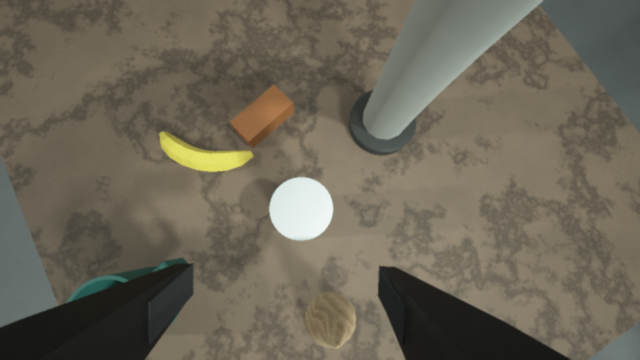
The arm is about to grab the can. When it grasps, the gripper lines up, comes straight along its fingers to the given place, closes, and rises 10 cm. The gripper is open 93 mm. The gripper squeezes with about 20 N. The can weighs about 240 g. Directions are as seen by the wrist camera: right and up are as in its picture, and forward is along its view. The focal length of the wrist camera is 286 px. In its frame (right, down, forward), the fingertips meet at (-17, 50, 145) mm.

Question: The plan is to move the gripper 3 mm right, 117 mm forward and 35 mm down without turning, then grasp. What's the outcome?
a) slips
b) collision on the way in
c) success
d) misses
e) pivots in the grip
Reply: d
